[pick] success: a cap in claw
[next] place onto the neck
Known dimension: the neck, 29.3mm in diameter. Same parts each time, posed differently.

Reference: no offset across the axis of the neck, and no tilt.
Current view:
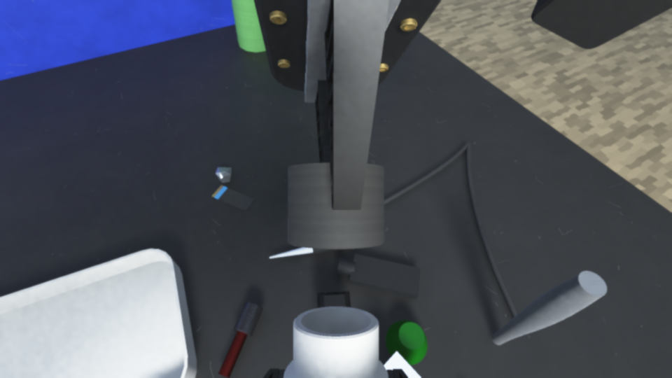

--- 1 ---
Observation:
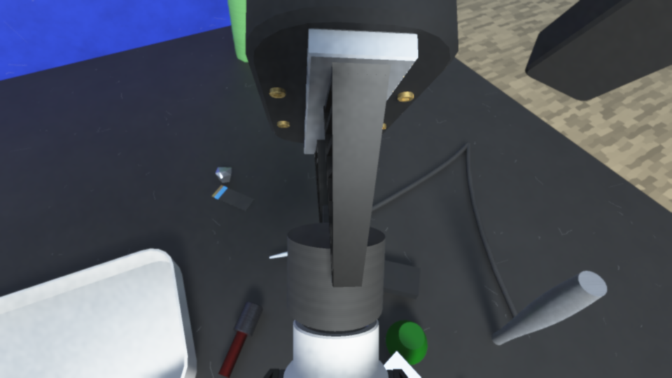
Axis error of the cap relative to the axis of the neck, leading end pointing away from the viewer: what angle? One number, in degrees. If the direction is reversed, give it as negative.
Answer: 9
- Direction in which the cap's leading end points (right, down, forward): [-0.02, 0.99, 0.13]
